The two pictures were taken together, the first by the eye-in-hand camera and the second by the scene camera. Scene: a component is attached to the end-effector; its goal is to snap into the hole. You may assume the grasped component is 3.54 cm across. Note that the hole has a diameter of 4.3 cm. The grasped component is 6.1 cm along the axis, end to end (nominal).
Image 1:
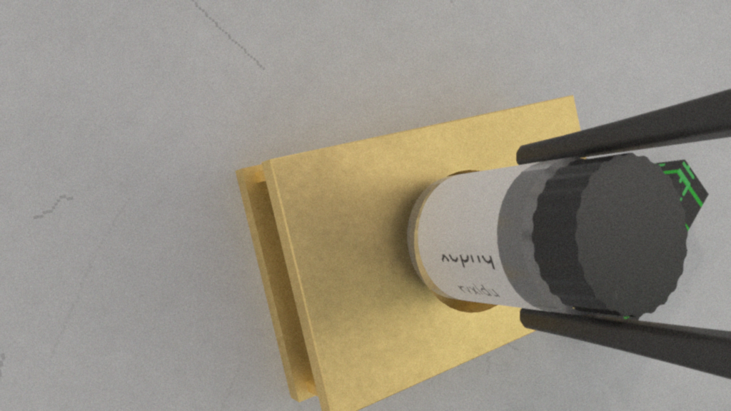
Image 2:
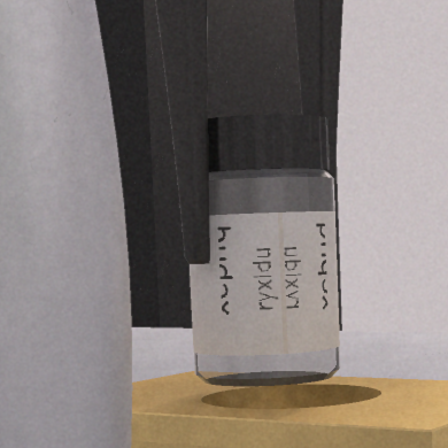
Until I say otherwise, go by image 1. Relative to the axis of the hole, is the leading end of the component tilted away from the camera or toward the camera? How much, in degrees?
away, 0.3°
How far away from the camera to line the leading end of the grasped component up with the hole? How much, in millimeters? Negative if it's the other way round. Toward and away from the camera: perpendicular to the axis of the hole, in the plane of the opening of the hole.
9.4
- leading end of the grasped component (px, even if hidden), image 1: (455, 237)
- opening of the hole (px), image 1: (474, 240)
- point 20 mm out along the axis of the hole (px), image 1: (520, 240)
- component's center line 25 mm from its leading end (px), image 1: (514, 236)
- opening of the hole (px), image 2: (291, 395)
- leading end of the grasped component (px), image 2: (268, 378)
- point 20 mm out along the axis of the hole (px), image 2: (288, 311)
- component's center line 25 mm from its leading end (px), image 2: (263, 275)
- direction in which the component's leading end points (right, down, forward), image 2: [0.04, 0.99, 0.12]
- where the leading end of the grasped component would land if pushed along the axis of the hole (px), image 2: (268, 392)
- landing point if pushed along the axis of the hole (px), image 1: (448, 237)
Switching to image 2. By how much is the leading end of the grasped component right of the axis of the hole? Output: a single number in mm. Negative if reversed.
-5.4
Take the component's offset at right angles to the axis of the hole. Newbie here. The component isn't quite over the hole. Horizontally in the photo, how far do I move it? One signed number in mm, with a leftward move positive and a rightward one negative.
-5.4 mm
